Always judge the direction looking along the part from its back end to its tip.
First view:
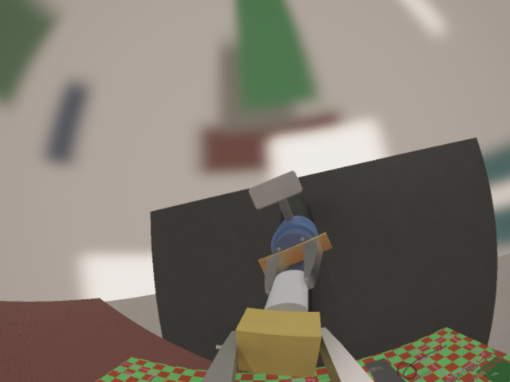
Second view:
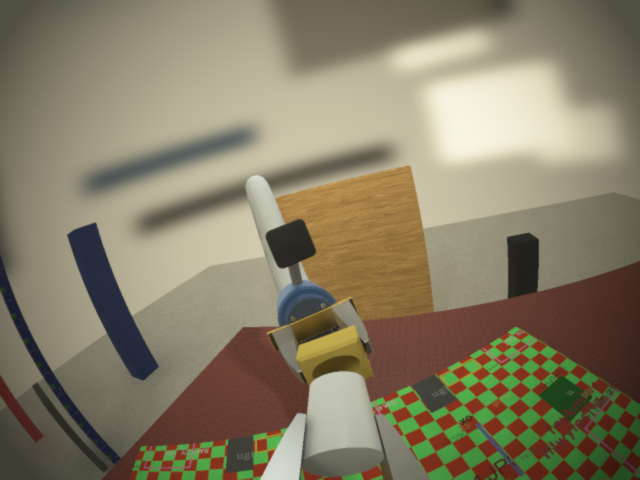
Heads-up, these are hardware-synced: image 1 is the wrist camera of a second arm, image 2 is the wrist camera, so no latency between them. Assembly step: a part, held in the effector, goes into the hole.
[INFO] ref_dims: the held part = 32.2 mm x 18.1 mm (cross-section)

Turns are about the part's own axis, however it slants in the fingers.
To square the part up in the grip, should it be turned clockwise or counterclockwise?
Clockwise
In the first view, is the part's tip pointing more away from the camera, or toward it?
Toward
